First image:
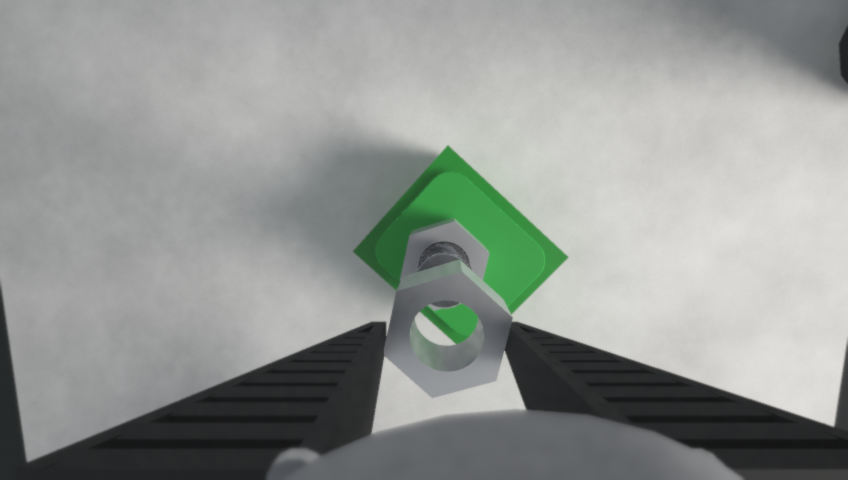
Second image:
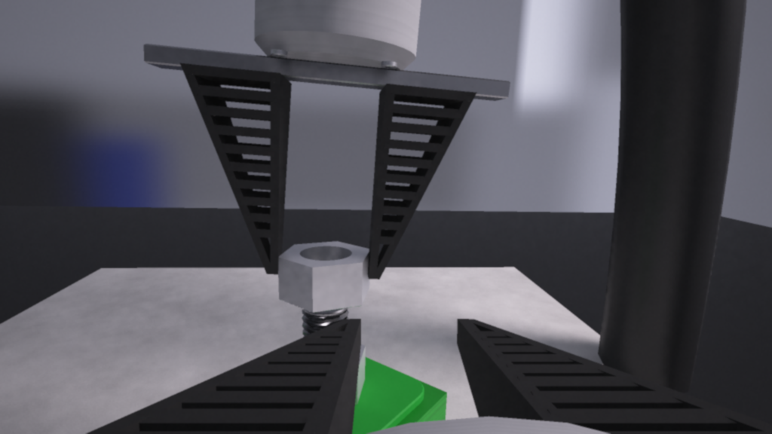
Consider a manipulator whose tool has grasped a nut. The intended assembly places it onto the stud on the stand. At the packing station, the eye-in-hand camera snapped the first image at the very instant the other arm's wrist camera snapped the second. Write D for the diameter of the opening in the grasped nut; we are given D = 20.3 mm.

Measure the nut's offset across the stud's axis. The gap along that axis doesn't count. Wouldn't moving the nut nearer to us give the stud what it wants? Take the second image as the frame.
No
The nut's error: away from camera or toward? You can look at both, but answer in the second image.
Toward the camera.
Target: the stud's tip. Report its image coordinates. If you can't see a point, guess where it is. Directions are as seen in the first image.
x=444, y=281
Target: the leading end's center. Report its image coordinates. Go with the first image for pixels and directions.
x=446, y=315
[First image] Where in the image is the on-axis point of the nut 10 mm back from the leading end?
x=446, y=326
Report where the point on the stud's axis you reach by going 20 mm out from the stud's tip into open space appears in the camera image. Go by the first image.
x=444, y=299
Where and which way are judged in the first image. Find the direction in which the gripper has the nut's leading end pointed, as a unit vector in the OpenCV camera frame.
[0.06, -0.13, 0.99]
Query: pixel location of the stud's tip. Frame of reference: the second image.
x=325, y=303
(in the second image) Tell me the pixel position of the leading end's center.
x=326, y=293
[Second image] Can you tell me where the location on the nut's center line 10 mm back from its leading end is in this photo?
x=326, y=270
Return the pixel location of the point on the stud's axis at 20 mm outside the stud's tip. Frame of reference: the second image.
x=325, y=258
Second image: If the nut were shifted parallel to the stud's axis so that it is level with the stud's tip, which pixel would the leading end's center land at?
x=326, y=312
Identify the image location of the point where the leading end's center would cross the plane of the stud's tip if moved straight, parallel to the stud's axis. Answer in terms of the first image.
x=446, y=307
